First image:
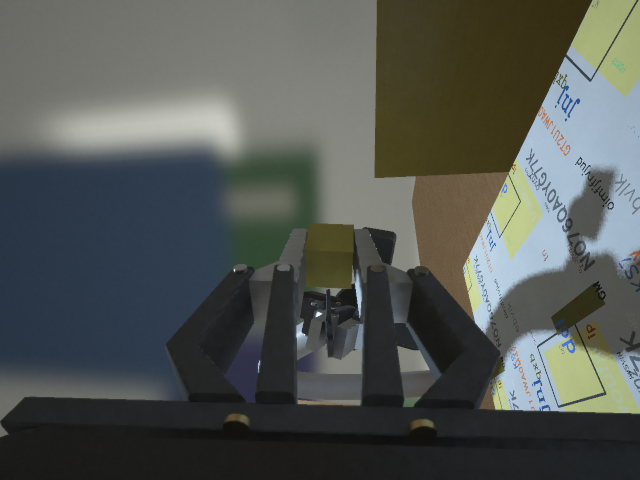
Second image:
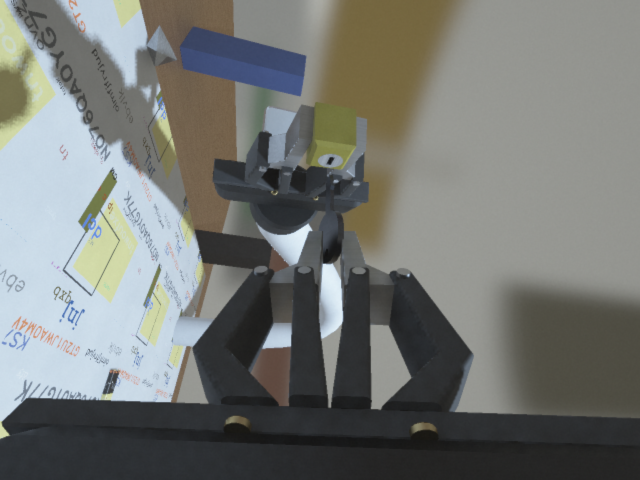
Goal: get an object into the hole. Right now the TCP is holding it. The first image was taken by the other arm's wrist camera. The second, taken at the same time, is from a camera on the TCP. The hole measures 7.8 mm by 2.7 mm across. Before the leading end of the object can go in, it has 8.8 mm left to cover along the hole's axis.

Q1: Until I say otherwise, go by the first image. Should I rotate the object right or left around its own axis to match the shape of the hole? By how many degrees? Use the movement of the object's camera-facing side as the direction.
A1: left, 9°
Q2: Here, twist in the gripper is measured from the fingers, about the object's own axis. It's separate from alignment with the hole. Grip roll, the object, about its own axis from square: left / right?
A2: right
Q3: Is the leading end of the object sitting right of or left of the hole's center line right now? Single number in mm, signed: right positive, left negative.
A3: -0.1
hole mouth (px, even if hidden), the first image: [328, 277]
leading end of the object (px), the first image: [328, 290]
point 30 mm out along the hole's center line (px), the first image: [328, 318]
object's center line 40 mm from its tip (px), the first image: [328, 340]
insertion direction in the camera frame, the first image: [-0.02, -0.82, -0.57]
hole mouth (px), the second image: [330, 160]
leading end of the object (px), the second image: [330, 176]
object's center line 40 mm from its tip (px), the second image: [329, 252]
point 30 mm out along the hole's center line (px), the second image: [329, 215]
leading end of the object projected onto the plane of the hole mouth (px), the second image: [330, 160]
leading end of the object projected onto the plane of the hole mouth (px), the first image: [328, 277]
